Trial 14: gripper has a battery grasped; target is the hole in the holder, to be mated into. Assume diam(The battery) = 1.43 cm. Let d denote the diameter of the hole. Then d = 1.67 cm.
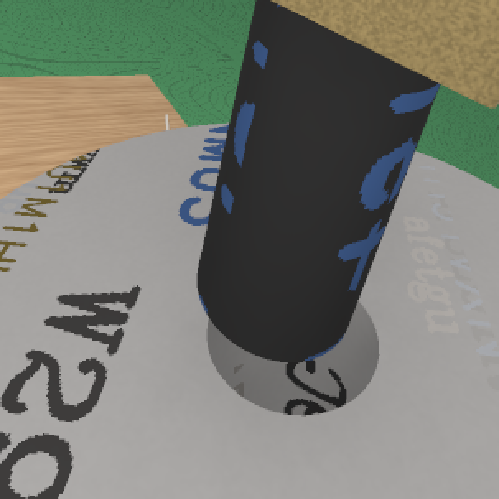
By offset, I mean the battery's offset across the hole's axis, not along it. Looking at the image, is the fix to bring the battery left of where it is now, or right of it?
The fix is to bring it right.
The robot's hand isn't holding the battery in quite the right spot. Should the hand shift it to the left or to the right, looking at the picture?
It should shift it to the right.
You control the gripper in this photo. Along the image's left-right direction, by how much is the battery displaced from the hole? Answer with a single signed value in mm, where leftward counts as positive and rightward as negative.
+1.9 mm
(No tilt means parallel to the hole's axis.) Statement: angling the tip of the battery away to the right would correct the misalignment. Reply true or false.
true
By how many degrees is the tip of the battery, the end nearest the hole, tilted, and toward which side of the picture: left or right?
11° to the left
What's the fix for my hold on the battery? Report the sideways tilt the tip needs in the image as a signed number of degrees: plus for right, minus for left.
11°
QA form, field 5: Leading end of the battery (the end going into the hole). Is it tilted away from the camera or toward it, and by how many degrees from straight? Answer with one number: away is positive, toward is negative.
5°
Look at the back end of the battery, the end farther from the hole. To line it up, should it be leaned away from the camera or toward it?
Away
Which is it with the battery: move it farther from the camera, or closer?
Move it farther from the camera, 1.9 mm.
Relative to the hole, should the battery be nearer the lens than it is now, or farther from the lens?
Farther
